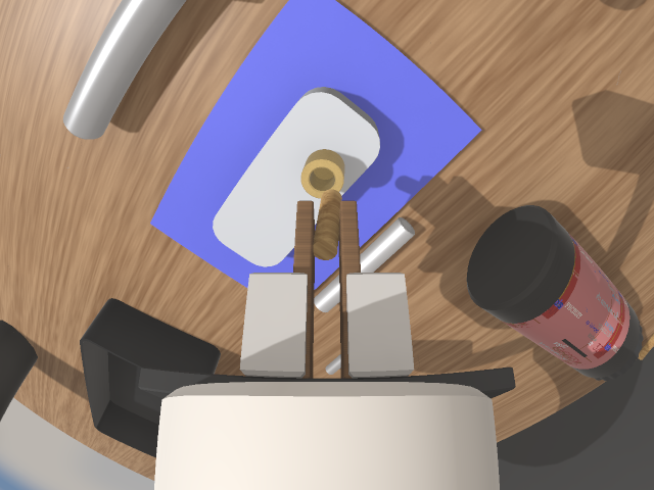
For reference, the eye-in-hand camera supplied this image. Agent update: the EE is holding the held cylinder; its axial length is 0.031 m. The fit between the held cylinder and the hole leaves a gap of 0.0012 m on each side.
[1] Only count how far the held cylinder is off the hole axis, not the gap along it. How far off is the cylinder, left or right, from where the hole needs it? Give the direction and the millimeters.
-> 4.9 mm right

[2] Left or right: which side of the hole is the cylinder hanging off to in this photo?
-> right

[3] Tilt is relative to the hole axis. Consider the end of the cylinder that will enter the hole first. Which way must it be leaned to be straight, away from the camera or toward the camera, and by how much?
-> Away from the camera, 4°

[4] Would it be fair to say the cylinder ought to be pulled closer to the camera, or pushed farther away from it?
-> pulled

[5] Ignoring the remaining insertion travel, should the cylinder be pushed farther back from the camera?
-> No.
